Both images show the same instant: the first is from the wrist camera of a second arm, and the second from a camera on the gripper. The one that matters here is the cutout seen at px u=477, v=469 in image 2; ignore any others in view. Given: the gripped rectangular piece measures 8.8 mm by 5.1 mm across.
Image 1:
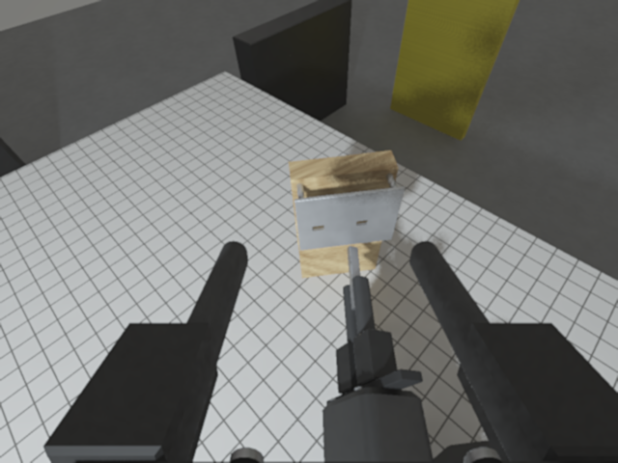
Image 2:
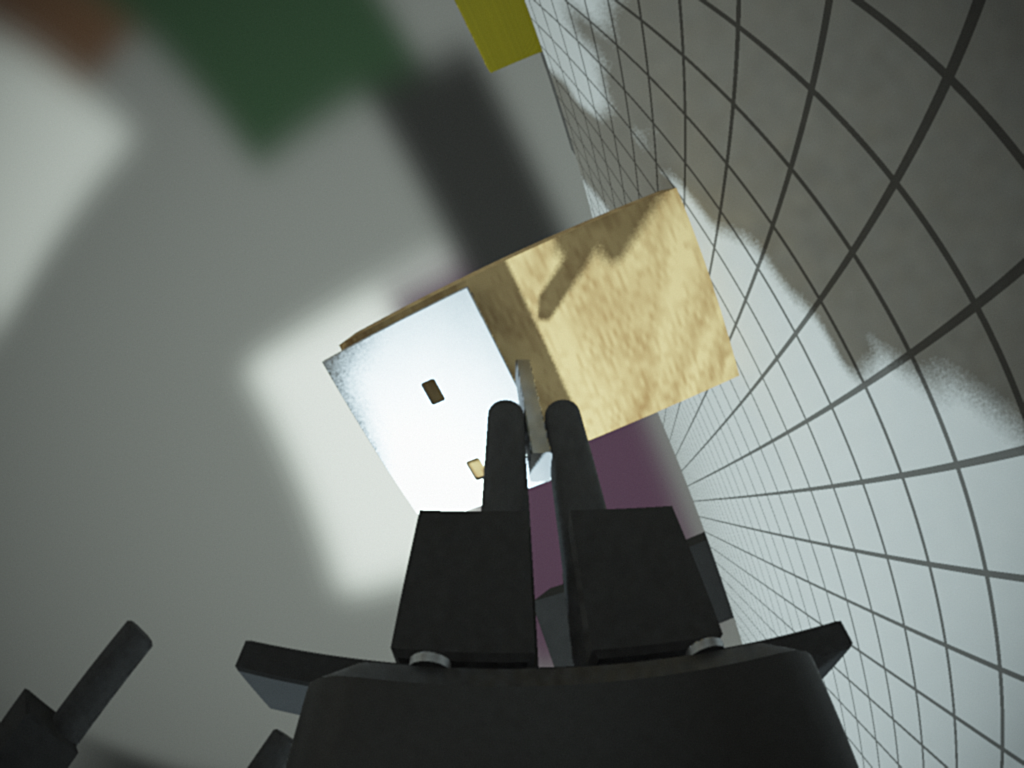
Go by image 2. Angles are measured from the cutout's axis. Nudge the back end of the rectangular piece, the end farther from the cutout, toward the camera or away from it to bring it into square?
Toward the camera

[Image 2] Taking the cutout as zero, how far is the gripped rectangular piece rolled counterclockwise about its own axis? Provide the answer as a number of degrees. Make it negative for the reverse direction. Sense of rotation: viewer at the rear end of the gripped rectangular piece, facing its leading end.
-26

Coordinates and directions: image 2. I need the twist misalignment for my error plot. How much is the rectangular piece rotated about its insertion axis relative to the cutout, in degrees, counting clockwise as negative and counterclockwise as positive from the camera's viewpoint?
-26°

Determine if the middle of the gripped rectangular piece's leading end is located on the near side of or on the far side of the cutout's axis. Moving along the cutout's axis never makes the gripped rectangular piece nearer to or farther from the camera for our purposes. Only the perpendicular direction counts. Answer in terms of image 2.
near side

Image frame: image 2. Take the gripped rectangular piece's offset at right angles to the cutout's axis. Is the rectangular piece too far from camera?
No
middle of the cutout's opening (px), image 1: (318, 228)
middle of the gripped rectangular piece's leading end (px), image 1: (352, 248)
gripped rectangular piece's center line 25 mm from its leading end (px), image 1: (354, 273)
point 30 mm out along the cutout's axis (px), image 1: (323, 259)
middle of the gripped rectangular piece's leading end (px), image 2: (522, 370)
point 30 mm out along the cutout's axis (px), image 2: (468, 515)
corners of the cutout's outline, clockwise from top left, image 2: (464, 462), (478, 456), (489, 476), (476, 481)
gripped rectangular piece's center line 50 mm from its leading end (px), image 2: (537, 451)
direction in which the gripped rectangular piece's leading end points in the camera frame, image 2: [-0.05, -0.44, 0.90]
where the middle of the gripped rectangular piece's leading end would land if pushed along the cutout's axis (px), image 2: (522, 370)
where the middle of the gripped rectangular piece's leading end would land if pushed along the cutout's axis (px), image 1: (352, 247)

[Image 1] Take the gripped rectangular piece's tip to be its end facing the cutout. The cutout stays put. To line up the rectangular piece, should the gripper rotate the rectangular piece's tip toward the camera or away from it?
Rotate the tip 2° away from the camera.
